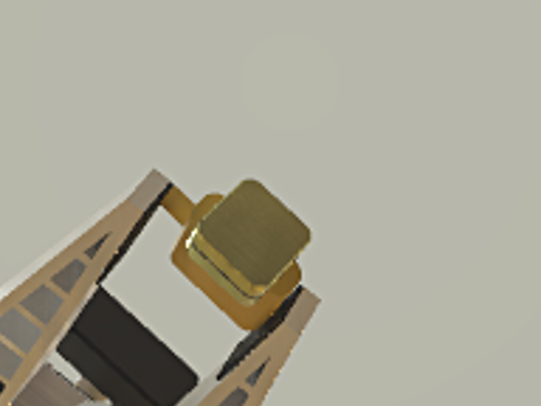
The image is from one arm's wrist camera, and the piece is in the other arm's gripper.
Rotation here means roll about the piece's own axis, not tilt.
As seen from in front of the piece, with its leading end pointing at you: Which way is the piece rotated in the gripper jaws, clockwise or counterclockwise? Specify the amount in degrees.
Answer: Clockwise, 7.2°

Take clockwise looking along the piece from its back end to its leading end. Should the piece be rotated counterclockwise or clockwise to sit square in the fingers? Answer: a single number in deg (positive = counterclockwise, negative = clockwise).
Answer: -7.2

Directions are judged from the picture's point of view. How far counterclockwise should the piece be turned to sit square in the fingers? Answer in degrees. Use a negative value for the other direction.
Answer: 7.2

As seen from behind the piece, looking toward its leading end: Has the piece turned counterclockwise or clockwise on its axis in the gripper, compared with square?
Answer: Counterclockwise
